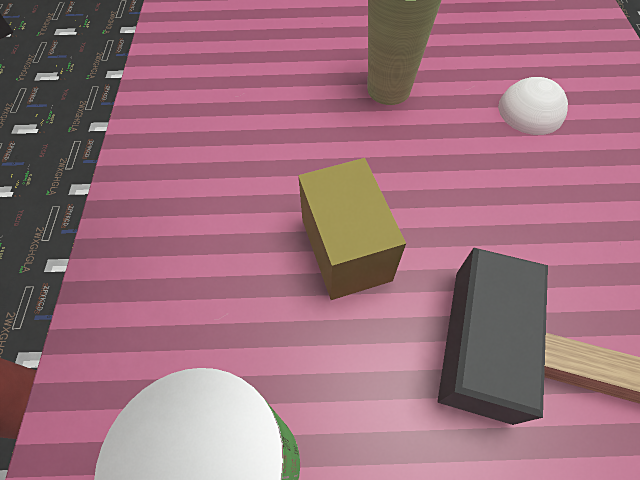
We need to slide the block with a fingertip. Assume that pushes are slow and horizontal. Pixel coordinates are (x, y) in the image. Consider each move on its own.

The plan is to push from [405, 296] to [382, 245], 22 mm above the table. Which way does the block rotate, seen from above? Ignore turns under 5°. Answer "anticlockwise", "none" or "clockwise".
anticlockwise

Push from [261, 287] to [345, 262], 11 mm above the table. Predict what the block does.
It slides, and turns counterclockwise by about 30° (seen from above).

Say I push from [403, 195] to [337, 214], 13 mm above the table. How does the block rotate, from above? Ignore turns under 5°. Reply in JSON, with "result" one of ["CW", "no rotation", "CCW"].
{"result": "CCW"}

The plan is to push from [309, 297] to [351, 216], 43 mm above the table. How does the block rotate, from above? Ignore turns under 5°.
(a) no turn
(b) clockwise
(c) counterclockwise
c
